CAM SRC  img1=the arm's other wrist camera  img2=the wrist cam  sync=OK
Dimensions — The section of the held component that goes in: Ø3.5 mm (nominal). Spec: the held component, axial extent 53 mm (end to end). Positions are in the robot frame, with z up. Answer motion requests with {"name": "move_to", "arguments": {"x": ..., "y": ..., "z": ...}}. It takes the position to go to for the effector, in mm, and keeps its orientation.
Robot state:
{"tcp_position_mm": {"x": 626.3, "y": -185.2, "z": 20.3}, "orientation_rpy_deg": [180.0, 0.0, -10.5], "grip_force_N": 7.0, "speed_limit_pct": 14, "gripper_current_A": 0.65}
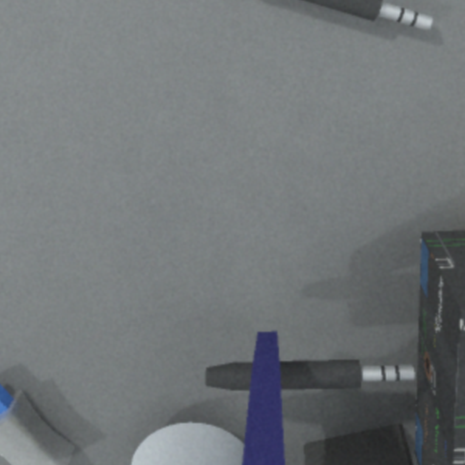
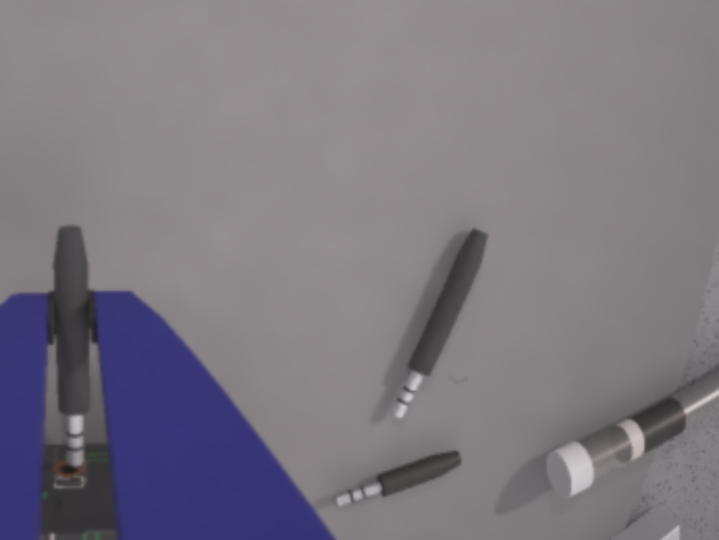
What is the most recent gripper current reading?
0.65 A
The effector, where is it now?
{"x": 626.3, "y": -185.2, "z": 20.3}
